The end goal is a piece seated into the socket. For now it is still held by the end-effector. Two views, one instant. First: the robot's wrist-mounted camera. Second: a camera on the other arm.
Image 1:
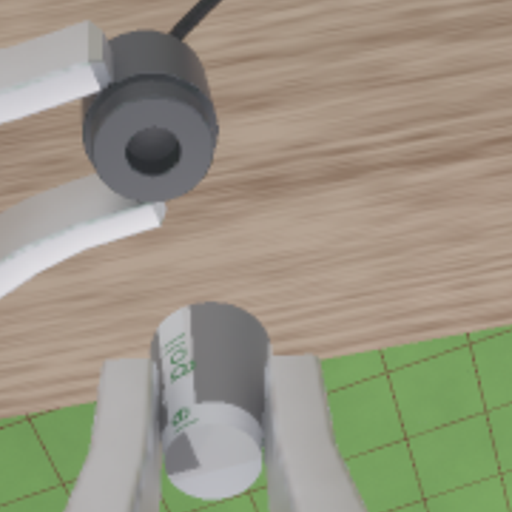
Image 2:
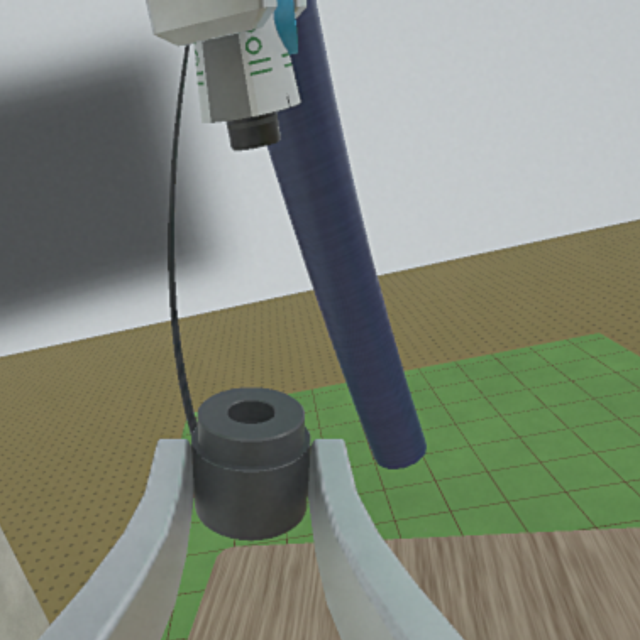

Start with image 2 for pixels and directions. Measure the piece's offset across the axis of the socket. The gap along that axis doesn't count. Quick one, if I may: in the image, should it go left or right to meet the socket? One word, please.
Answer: left

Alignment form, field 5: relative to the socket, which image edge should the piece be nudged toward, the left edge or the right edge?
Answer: Left edge

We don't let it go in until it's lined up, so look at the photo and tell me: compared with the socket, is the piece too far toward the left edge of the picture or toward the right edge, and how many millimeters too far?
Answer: Toward the right edge, 1 mm

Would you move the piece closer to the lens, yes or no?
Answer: Yes

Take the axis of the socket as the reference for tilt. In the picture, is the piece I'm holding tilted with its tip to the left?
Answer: No

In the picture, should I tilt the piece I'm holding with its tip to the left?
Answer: Yes

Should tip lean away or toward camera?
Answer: toward

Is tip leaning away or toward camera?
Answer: away

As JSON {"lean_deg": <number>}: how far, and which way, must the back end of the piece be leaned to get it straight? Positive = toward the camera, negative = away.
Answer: {"lean_deg": -3}
